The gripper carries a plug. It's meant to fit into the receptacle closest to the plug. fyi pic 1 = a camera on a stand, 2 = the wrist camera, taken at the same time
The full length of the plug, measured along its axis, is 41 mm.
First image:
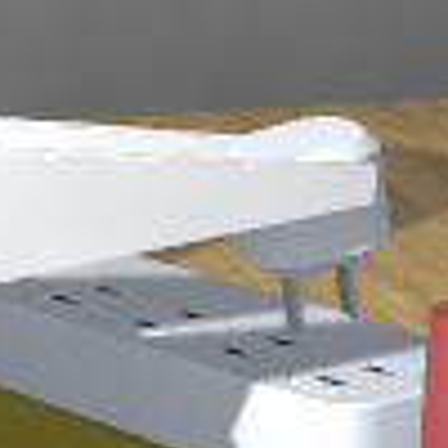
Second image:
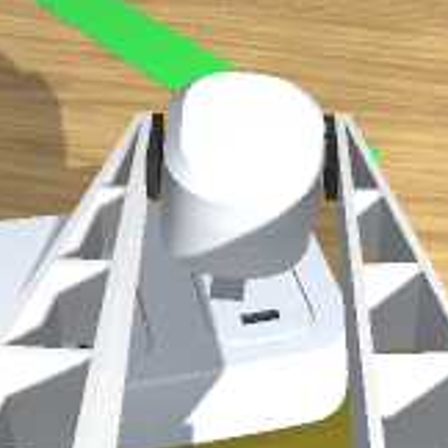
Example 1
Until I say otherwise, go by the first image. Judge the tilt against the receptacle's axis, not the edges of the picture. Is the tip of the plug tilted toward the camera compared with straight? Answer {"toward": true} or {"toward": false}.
{"toward": false}
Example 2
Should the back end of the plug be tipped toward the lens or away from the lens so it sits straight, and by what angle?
Away from the lens, 8.0°
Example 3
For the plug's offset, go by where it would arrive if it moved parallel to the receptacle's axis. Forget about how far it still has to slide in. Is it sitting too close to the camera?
No
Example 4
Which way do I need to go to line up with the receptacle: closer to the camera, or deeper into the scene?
Closer to the camera.
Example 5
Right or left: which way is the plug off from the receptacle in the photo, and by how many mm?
Left, 6.5 mm
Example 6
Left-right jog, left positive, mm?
-6.5 mm
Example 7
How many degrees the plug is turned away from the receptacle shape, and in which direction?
15.6° clockwise
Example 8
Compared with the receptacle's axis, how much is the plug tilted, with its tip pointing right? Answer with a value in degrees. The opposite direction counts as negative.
6.4
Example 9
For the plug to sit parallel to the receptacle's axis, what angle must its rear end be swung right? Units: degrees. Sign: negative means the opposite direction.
6.4
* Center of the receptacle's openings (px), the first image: [354, 375]
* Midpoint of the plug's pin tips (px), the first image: [323, 323]
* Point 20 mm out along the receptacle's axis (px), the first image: [353, 283]
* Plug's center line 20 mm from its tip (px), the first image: [311, 234]
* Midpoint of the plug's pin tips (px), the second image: [227, 272]
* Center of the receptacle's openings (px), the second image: [252, 295]
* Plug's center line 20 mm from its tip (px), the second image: [236, 205]
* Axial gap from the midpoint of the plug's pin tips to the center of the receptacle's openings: 10.9 mm
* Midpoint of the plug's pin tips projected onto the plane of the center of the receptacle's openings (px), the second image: [226, 311]
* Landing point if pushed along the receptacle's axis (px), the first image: [323, 373]
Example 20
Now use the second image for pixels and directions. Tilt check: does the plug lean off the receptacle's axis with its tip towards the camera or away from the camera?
Away
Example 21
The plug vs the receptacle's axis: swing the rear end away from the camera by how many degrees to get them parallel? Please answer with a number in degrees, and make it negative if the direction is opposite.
9.3
